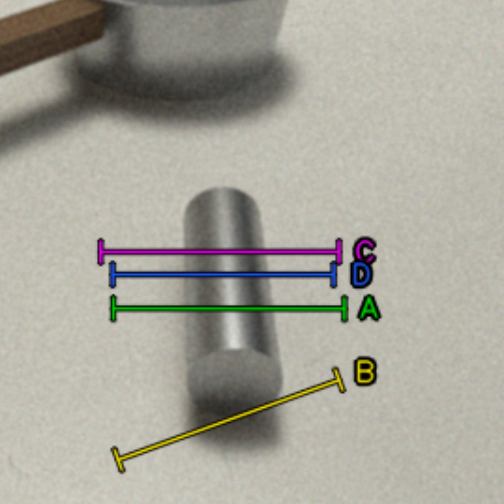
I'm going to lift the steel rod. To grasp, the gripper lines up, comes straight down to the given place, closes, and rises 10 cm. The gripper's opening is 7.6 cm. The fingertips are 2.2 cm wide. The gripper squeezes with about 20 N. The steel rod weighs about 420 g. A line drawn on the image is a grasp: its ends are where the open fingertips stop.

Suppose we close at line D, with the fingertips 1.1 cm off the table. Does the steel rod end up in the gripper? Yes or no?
Yes
